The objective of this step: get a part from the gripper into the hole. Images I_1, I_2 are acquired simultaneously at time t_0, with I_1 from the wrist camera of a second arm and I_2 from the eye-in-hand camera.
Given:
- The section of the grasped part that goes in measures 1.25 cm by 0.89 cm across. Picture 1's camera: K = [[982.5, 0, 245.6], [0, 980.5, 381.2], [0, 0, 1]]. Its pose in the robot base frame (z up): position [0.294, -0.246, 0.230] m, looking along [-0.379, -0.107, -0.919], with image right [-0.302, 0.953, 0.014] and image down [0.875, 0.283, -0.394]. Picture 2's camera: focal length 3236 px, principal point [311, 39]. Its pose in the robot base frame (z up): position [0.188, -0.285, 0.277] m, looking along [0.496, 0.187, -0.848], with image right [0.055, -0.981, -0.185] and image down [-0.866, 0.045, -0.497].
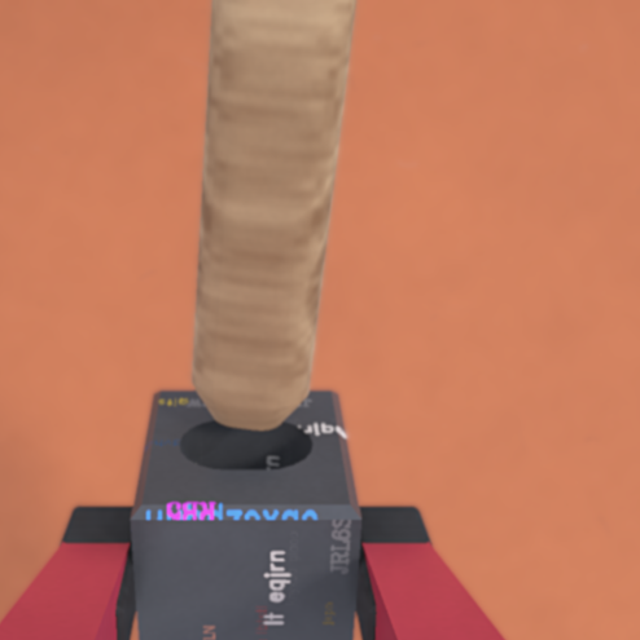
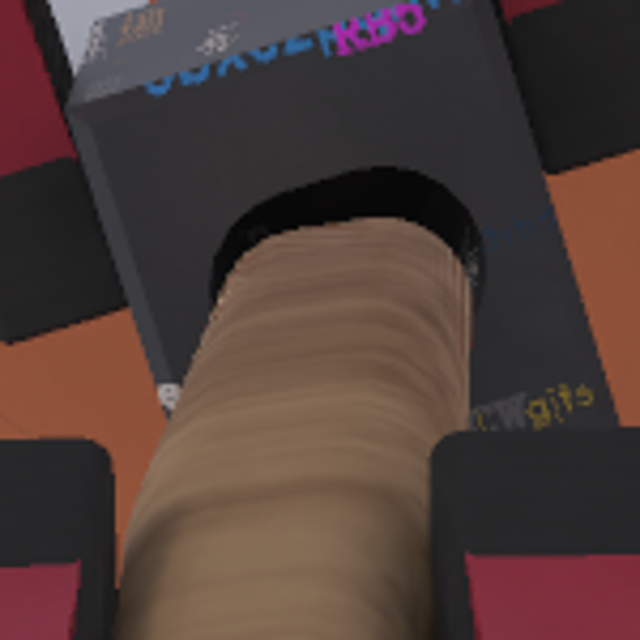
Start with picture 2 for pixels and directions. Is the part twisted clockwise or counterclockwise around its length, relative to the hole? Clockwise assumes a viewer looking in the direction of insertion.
Clockwise
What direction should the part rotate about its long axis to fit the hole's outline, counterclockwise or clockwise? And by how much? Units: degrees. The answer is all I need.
8 degrees counterclockwise
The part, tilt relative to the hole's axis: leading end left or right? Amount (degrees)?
5 degrees right
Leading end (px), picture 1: [247, 415]
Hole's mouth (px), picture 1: [246, 443]
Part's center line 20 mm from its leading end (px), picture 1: [262, 239]
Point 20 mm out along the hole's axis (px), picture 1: [246, 270]
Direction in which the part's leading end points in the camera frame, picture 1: [-0.07, 0.87, 0.48]
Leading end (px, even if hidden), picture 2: [348, 295]
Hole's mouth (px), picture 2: [348, 280]
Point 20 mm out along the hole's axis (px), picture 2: [363, 371]
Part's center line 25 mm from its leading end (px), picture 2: [322, 414]
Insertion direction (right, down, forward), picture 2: [-0.02, -0.13, 0.99]
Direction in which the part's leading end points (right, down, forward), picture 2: [0.06, -0.13, 0.99]
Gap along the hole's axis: 3.4 mm
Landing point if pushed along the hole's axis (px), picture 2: [346, 281]
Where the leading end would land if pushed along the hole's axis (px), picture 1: [247, 443]
